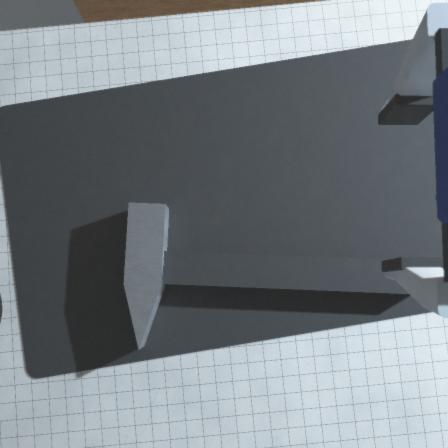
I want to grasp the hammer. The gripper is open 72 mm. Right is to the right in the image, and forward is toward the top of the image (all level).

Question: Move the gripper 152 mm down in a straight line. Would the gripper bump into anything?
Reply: Yes
